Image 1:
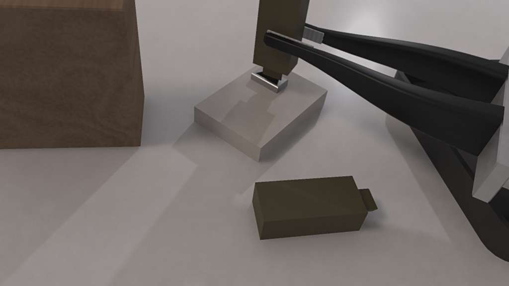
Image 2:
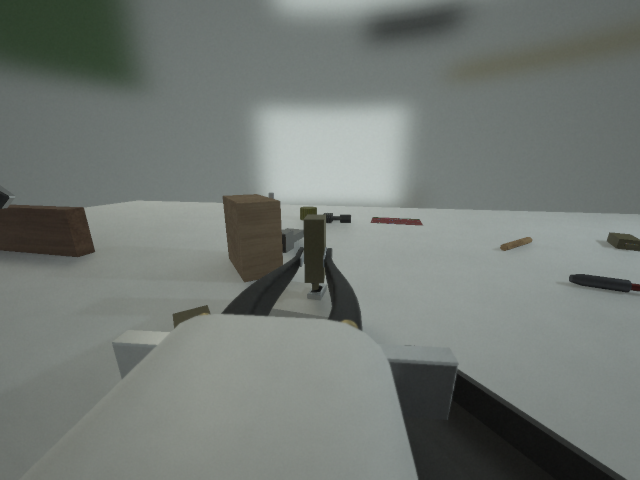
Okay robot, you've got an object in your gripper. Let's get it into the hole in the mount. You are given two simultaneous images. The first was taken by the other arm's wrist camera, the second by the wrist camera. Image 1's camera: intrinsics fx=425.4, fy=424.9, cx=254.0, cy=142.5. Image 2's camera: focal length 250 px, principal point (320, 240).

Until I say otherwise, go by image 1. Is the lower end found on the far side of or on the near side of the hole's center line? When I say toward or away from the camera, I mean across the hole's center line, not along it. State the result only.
near side
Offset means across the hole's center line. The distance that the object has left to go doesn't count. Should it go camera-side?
No.
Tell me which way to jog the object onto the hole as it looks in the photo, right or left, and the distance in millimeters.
Left, 1.6 millimeters
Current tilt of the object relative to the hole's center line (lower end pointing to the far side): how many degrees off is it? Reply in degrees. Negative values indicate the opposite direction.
0
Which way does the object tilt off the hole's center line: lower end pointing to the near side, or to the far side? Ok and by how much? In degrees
0°
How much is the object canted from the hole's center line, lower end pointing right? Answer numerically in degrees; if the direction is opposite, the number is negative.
+1
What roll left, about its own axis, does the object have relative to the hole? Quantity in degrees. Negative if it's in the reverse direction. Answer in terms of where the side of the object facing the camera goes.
-11
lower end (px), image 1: (273, 75)
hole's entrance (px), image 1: (269, 76)
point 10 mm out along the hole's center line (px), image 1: (272, 59)
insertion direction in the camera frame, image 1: [-0.10, 0.70, 0.70]
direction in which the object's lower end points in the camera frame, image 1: [-0.09, 0.71, 0.70]
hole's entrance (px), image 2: (317, 288)
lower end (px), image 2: (315, 287)
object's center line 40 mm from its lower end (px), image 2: (315, 227)
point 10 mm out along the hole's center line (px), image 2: (317, 274)
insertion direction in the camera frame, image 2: [0.00, 0.96, 0.27]
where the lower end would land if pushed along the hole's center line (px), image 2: (315, 290)
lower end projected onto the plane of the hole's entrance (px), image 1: (272, 78)
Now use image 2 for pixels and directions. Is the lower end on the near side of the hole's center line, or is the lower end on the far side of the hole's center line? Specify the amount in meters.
near side, 0.0020 m
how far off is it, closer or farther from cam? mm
closer, 2.0 mm
